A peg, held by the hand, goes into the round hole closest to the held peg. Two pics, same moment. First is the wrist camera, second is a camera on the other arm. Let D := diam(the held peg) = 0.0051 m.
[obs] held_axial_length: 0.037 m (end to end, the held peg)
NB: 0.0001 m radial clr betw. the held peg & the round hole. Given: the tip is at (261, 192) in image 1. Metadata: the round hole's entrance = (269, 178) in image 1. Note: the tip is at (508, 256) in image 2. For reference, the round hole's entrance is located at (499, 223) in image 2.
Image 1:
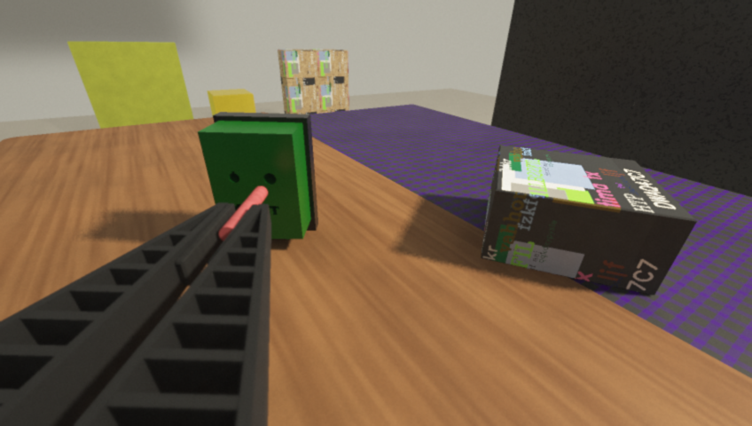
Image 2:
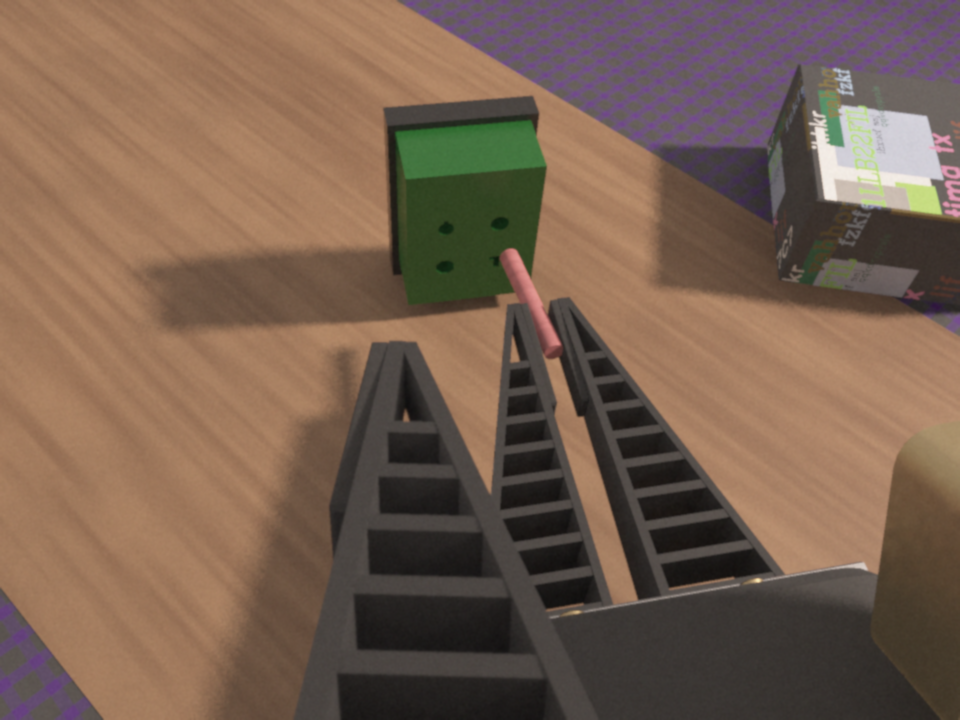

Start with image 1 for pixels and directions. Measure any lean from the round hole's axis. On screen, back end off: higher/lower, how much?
Higher, 6°

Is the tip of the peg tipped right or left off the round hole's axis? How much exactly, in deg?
5° left

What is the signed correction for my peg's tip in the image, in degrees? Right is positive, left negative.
5°
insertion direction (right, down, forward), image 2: [-0.19, -0.79, 0.59]
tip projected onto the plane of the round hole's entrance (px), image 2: (499, 225)
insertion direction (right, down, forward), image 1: [0.01, -0.48, 0.88]

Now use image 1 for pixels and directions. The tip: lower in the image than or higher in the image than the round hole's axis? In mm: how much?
0.7 mm lower
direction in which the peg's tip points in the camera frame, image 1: [-0.07, -0.39, 0.92]
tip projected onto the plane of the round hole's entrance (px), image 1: (270, 180)
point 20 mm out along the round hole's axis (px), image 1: (253, 199)
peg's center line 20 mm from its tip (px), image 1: (245, 211)
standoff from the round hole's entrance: 12.0 mm
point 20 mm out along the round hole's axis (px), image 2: (515, 276)
